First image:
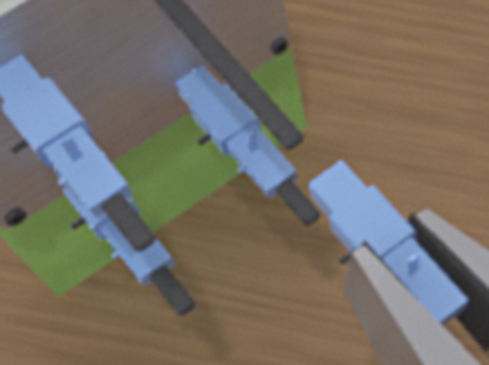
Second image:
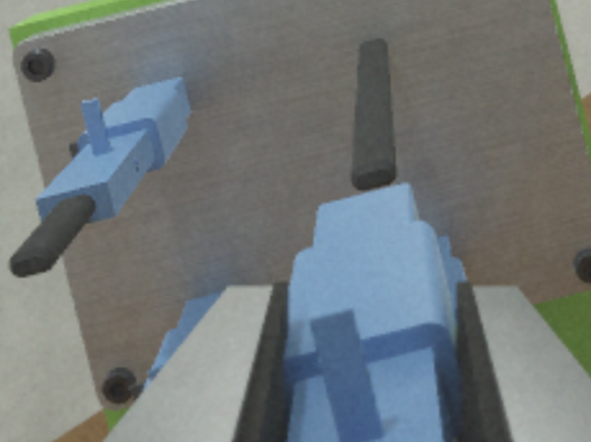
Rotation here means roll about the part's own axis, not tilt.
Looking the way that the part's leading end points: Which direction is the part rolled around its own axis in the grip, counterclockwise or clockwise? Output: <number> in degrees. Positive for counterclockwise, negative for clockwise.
+14

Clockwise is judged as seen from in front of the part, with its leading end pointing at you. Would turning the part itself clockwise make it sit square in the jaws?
No
